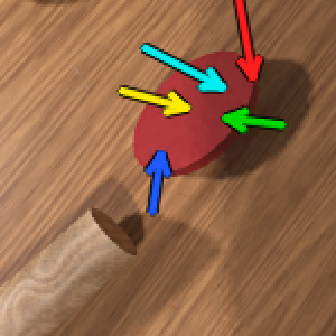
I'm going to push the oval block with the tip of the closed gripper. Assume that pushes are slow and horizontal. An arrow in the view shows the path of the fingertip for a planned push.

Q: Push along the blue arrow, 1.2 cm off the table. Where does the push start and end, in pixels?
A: From (152, 211) to (161, 154)

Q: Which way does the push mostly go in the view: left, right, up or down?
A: up

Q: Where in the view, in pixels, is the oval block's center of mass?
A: (198, 114)

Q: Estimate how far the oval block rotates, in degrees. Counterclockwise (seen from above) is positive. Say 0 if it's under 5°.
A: -12
